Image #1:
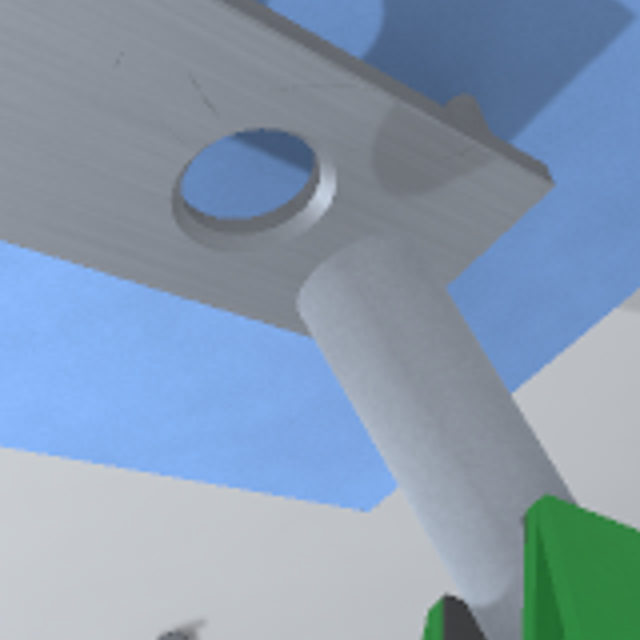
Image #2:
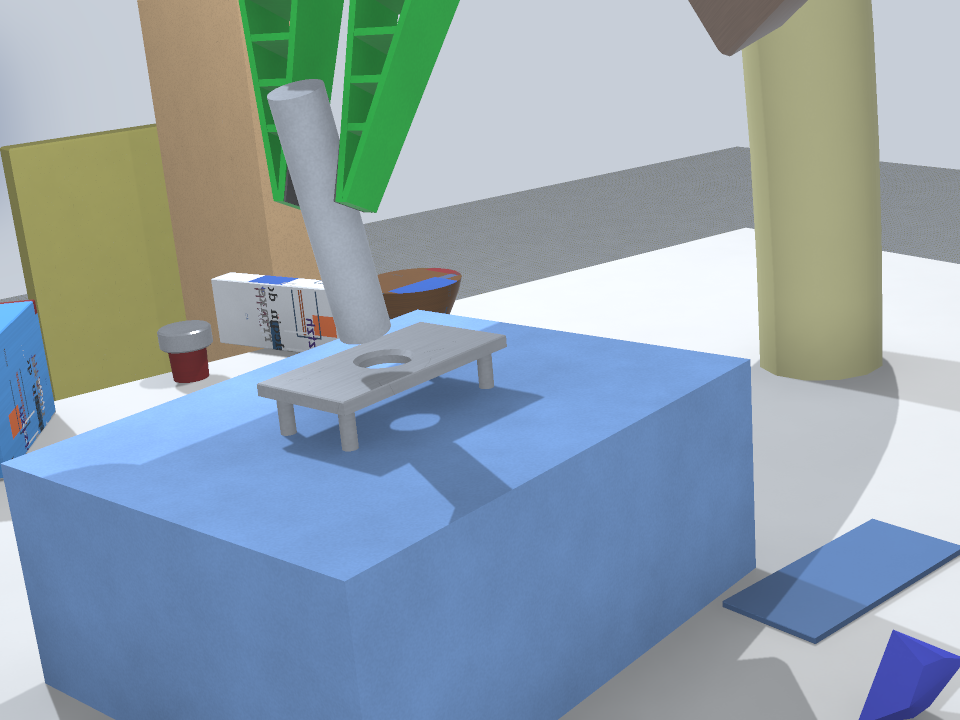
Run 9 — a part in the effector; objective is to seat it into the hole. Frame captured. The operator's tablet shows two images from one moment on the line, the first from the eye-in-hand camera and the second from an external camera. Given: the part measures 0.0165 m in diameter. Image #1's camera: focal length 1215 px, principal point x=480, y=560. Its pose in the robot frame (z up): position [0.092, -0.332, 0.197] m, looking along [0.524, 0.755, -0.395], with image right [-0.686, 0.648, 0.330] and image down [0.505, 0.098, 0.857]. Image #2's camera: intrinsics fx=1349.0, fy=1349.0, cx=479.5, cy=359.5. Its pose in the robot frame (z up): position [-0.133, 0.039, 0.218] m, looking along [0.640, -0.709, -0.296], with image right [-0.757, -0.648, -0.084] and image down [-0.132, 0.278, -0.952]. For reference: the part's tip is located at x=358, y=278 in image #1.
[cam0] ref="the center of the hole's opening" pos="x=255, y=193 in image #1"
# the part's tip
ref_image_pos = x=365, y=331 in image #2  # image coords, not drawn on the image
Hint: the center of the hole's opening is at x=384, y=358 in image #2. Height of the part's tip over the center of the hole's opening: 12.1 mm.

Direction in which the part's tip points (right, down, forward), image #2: [0.21, 0.86, 0.47]
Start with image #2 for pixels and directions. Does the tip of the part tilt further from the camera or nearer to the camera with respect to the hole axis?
Further
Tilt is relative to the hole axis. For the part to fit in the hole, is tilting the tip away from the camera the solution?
No
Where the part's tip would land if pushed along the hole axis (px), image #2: x=369, y=368
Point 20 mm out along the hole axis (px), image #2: x=377, y=297
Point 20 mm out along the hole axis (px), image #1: x=301, y=325
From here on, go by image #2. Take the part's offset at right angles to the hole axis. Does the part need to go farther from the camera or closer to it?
Farther from the camera, by 9 mm.
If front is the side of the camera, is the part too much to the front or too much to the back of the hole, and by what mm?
Too much to the front, 9 mm.
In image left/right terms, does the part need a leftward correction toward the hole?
No
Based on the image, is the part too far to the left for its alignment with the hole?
Yes
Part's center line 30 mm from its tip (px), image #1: x=482, y=486
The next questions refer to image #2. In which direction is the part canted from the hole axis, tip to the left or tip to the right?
Right
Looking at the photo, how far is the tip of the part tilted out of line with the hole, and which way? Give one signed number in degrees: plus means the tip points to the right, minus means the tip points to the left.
8.5°
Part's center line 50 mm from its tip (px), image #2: x=322, y=182
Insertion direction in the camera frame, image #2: [0.08, 0.95, 0.30]
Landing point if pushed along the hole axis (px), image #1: x=330, y=203
